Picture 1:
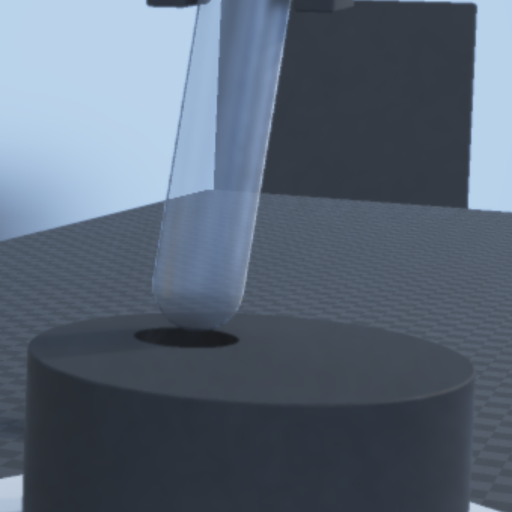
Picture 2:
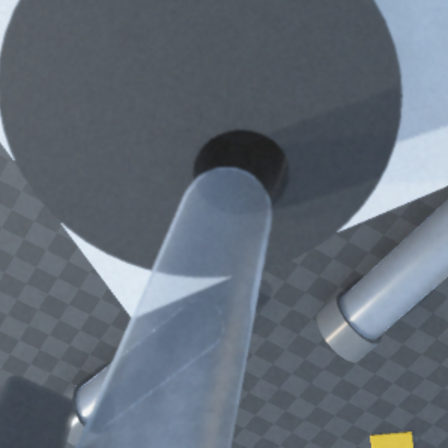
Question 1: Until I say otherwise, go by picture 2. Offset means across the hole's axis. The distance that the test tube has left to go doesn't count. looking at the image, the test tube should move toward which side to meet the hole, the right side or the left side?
the right side

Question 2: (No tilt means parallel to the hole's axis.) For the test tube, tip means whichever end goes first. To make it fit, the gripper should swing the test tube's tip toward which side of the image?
Left

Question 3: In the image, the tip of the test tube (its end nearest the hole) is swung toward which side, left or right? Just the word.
right

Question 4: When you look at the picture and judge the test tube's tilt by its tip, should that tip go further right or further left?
The tip should go further left.

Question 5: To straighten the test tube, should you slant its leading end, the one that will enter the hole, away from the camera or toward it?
away

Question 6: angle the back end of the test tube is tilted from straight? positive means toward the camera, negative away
-3°

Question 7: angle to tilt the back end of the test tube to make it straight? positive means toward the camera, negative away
+3°

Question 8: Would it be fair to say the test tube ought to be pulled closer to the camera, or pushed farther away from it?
pulled

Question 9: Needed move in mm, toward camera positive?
4 mm
